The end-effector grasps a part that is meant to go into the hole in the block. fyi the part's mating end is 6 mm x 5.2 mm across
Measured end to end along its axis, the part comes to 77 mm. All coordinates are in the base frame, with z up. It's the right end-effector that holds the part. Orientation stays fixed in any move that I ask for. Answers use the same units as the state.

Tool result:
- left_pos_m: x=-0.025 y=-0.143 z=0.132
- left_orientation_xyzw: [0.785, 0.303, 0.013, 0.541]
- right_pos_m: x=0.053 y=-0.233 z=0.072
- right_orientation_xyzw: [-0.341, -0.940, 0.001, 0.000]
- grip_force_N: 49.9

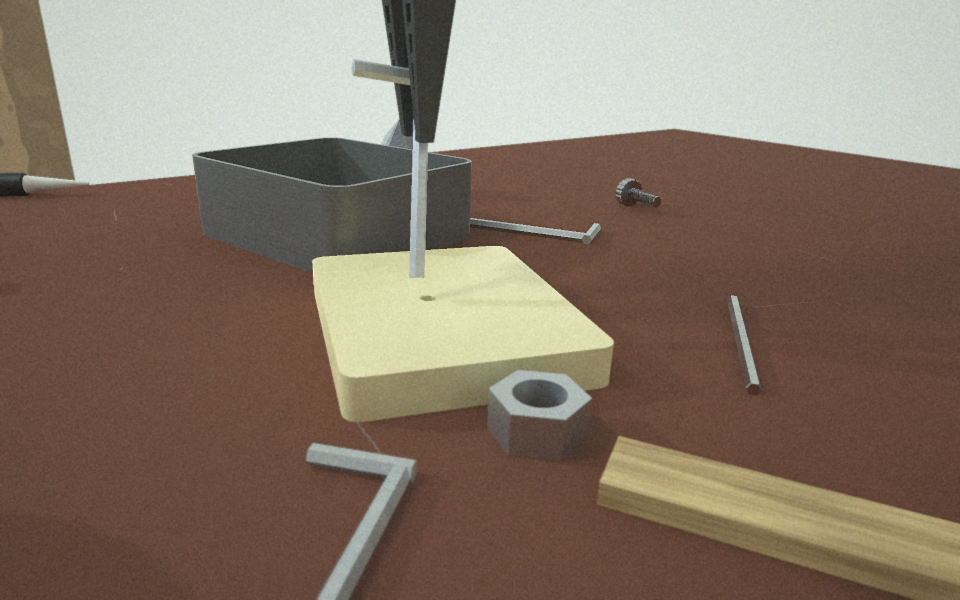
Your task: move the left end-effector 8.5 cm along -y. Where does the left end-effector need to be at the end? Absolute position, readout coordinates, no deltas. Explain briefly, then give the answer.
Now at x=-0.025 y=-0.143 z=0.132
Move by x=0.000 y=-0.085 z=0.000
x: -0.025 + 0.000 = -0.025
y: -0.143 - 0.085 = -0.228
z: 0.132 + 0.000 = 0.132
Answer: x=-0.025 y=-0.228 z=0.132
